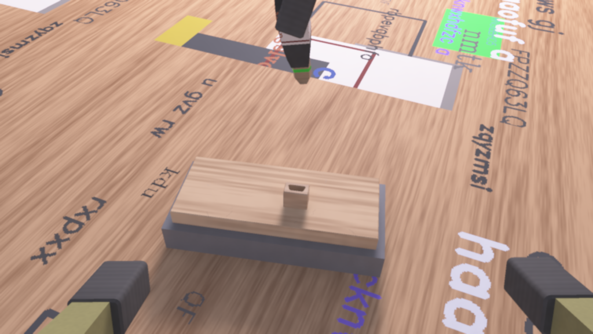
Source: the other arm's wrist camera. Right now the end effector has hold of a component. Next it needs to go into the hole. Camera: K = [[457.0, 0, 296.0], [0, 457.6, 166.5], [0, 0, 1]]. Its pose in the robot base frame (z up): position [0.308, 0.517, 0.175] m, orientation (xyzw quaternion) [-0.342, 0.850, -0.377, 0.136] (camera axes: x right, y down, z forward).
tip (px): (303, 83)
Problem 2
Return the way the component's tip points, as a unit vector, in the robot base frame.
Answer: [-0.06, -0.16, -0.98]
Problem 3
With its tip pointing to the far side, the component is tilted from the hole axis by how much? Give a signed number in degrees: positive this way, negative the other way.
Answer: 5
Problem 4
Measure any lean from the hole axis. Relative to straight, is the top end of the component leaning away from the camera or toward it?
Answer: It leans 5 degrees toward the camera.
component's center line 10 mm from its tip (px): (300, 59)
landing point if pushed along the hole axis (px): (298, 189)
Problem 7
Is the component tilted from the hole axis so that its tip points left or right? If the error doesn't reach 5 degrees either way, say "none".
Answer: right
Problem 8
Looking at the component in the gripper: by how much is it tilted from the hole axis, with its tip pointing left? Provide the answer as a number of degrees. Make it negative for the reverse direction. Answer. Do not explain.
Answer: -9
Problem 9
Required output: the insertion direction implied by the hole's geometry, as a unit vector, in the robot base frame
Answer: [0.00, 0.00, -1.00]
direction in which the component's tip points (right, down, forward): [0.13, 0.67, 0.73]
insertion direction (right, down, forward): [-0.03, 0.73, 0.68]
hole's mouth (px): (296, 188)
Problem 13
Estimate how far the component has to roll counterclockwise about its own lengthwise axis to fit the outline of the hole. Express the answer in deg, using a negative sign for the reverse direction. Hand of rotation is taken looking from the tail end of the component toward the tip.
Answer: -4
